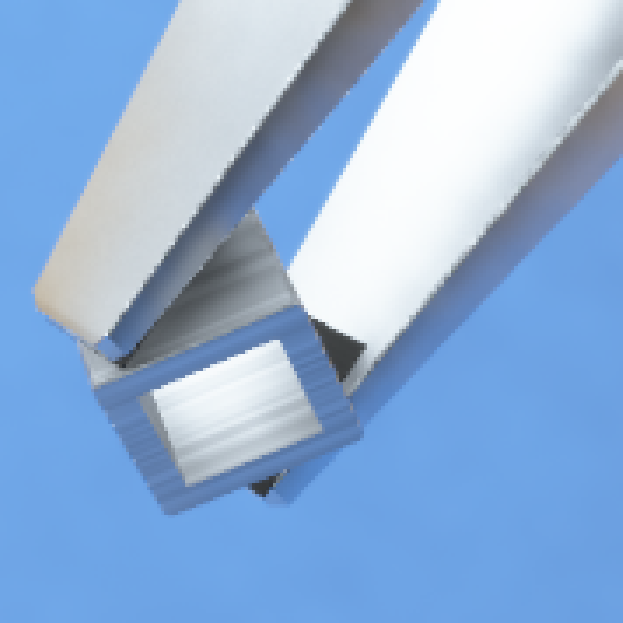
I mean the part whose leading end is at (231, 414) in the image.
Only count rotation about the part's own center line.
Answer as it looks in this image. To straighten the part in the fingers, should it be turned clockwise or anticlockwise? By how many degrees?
Anticlockwise, 14°
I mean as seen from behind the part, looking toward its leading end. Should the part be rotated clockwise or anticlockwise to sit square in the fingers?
Clockwise
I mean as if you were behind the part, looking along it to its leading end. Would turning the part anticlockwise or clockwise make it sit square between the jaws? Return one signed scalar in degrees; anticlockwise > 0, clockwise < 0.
-14
